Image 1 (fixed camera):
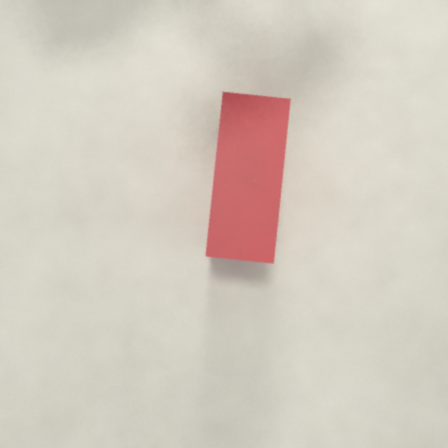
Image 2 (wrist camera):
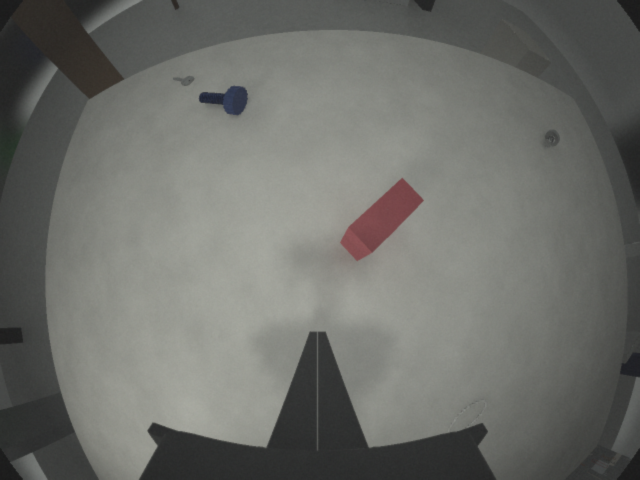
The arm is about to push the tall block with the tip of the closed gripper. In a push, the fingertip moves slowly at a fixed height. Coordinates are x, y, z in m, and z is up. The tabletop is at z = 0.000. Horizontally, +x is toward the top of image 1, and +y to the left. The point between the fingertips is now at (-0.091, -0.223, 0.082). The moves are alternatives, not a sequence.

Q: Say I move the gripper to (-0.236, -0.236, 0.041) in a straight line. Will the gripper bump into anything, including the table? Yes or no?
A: Yes

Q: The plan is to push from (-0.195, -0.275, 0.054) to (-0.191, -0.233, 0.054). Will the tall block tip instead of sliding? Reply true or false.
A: true

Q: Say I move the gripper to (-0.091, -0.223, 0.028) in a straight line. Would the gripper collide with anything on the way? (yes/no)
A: no

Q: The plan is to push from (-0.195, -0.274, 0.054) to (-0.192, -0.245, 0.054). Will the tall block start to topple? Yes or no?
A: Yes

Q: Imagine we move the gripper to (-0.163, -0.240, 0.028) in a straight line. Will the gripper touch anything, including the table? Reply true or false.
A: true

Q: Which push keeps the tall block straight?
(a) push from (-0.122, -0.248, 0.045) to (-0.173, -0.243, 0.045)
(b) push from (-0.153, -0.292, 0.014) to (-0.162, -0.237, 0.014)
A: (a)

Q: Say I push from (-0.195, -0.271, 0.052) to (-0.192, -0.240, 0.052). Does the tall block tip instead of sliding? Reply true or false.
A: true

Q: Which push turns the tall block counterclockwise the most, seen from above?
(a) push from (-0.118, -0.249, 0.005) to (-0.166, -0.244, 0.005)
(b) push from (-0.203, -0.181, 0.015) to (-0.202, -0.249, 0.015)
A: (b)

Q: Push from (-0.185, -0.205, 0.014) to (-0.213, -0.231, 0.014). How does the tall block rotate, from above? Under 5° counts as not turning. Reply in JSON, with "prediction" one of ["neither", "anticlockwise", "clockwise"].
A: {"prediction": "anticlockwise"}

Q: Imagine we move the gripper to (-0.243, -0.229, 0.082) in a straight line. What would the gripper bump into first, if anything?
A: Nothing
